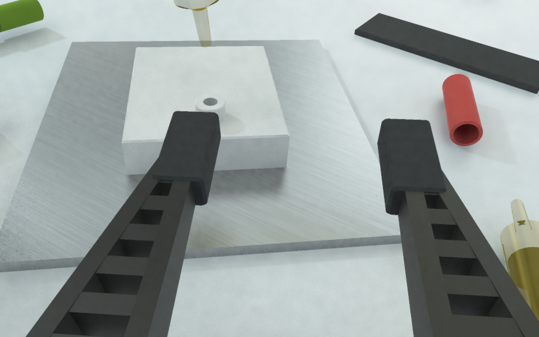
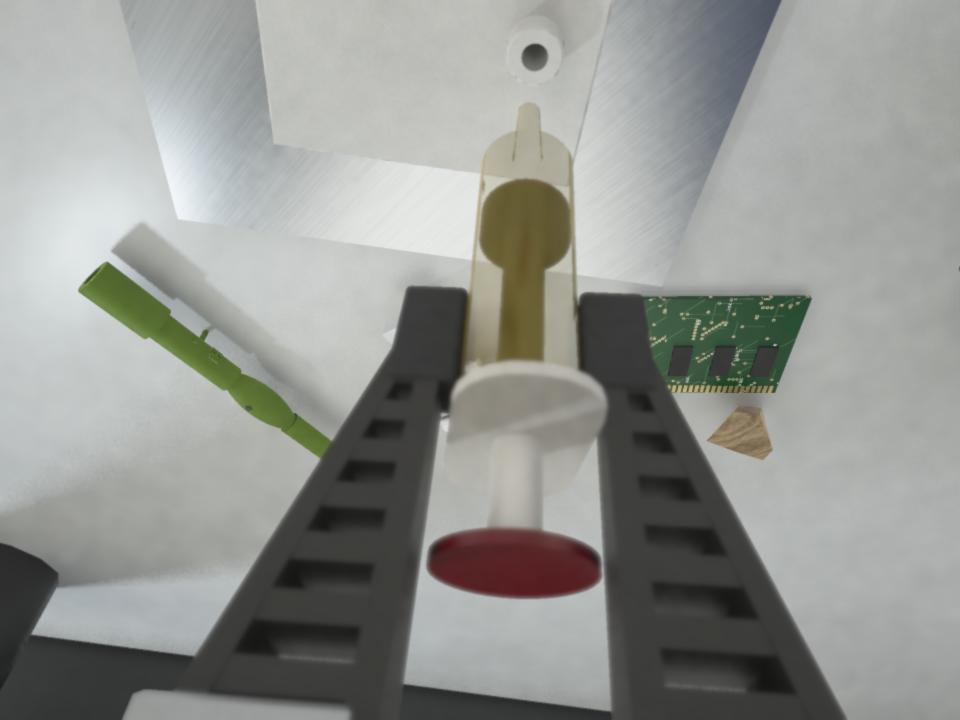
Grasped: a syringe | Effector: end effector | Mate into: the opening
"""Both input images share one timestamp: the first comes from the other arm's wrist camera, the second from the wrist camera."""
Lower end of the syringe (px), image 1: (206, 44)
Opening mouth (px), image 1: (210, 101)
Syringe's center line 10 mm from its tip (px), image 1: (201, 17)
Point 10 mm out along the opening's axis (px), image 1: (209, 78)
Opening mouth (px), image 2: (534, 57)
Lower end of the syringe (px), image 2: (529, 112)
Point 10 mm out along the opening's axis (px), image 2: (533, 77)
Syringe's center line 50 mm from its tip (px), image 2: (521, 328)
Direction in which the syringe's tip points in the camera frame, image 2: [0.06, -0.81, 0.58]
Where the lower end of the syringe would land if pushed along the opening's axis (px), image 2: (531, 62)
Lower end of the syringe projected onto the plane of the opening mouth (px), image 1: (207, 101)

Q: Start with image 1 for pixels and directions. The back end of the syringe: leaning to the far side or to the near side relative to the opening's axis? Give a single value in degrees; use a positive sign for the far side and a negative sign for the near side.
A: -2

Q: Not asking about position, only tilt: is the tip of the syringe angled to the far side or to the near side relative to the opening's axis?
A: Far side

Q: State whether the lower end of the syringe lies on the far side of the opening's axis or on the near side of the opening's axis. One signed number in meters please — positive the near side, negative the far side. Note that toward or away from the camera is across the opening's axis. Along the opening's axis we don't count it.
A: -0.0005

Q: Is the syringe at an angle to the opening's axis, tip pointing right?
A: Yes

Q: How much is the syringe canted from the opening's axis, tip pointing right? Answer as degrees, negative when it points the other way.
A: +8

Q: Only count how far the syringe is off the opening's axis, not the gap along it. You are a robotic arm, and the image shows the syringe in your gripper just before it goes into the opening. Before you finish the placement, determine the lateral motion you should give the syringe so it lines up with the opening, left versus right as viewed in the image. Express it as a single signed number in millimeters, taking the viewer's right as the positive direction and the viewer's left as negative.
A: +1.0 mm

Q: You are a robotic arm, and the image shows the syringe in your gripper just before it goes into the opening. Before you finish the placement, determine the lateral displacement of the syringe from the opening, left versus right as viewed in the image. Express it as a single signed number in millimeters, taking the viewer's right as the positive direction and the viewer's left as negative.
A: -1.0 mm

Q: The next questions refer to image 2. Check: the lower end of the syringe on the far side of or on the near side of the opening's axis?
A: Far side
